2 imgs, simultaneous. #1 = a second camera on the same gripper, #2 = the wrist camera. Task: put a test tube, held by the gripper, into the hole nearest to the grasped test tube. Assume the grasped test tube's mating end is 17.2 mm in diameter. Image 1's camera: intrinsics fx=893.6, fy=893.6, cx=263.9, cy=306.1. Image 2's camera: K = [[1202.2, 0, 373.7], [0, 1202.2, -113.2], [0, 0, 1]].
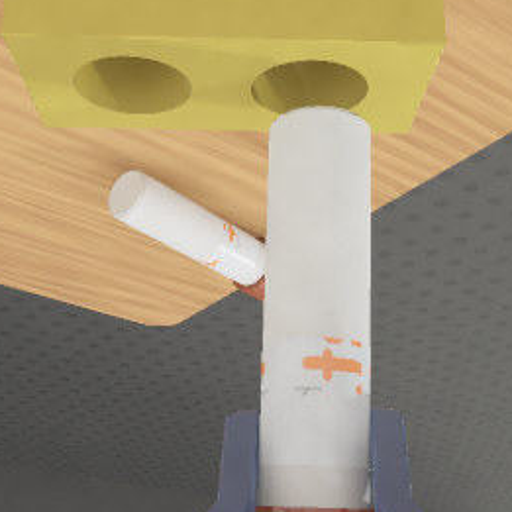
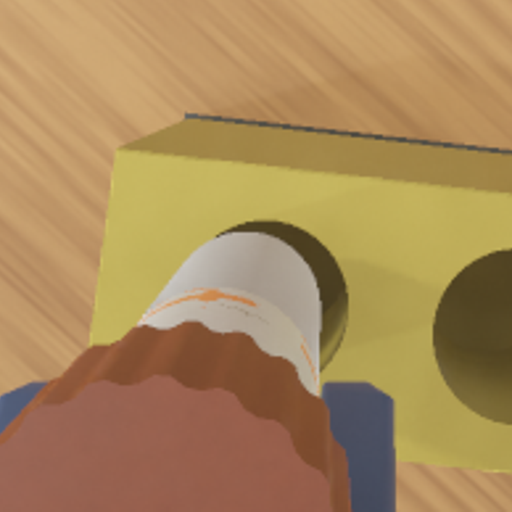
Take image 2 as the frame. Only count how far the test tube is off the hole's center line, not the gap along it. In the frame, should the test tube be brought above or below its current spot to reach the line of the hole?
Below

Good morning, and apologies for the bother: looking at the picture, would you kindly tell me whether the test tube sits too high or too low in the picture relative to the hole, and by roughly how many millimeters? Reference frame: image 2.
Too high, by 1.1 mm

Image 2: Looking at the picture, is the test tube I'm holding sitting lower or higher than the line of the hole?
higher

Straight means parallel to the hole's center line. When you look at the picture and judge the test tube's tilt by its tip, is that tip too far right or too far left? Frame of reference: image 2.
The tip is too far left.

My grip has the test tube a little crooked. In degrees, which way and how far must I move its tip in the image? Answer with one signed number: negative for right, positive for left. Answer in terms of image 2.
-2°

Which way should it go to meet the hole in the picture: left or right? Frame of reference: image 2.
Right
